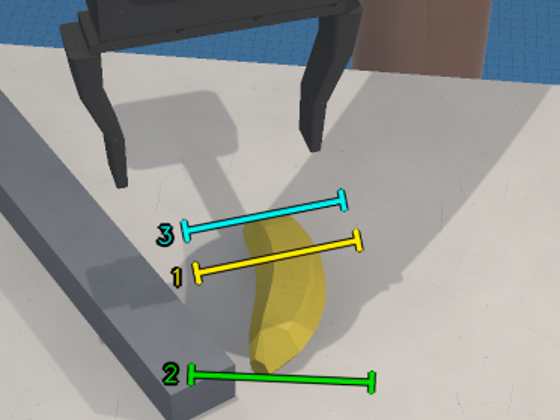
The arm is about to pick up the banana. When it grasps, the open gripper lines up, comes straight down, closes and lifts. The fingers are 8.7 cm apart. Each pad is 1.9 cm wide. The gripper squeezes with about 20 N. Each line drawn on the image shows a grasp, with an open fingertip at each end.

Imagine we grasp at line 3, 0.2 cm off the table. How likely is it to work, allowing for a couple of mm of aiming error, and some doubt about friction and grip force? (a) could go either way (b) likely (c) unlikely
c
